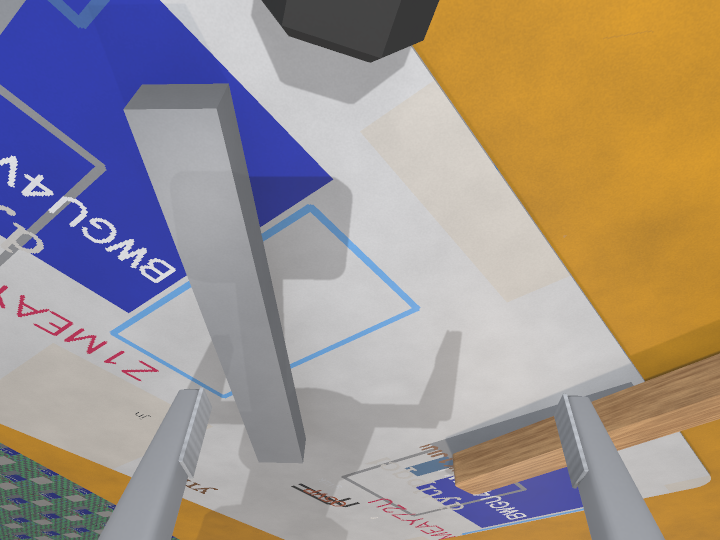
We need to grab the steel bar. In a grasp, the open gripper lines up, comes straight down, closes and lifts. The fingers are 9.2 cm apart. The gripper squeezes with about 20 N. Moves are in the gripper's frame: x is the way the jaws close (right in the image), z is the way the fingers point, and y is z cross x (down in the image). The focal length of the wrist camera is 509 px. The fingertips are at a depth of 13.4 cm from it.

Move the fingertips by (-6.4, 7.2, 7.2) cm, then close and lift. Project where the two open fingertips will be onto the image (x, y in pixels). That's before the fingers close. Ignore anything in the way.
(147, 340) and (341, 343)

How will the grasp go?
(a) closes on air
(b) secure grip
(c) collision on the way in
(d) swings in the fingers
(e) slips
b

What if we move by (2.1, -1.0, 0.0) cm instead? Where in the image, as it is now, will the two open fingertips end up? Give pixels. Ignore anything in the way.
(282, 377) and (656, 383)

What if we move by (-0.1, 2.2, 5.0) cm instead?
(252, 308) and (504, 311)

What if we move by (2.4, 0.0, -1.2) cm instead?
(290, 441) and (668, 450)
